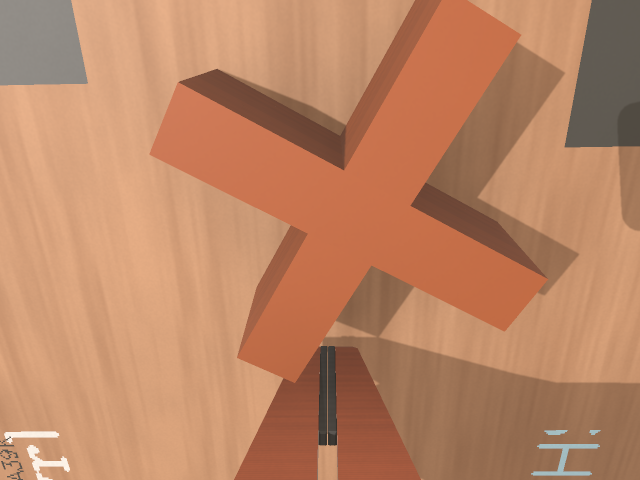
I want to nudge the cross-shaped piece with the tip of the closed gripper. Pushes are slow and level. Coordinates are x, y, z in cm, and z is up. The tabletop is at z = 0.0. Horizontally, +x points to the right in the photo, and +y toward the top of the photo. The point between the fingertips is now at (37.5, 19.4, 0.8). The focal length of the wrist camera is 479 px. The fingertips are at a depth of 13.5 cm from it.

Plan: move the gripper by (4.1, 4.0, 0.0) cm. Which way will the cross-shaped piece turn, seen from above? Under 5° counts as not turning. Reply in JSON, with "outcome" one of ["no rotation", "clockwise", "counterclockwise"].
{"outcome": "counterclockwise"}

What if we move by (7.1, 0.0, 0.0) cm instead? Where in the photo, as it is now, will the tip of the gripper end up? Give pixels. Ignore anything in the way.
(581, 353)
